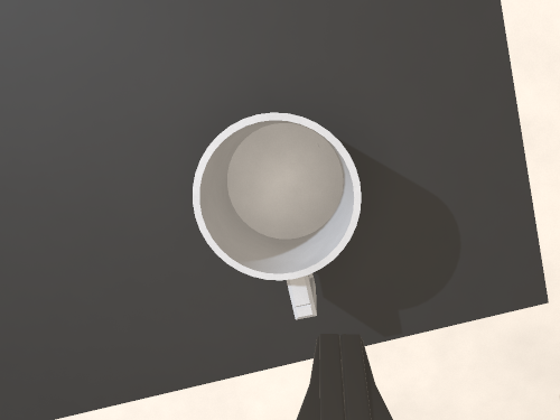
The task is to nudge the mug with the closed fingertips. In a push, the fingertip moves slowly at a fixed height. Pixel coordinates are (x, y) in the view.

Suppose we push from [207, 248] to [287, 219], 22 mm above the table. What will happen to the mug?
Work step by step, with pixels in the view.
In the view, it goes mostly right.
The center of mass is at [284, 197].
The push's line passes below the center of mass.
Pushing right, below the center of mass, turns it counterclockwise.
Answer: It slides, and turns counterclockwise by about 15° (seen from above).
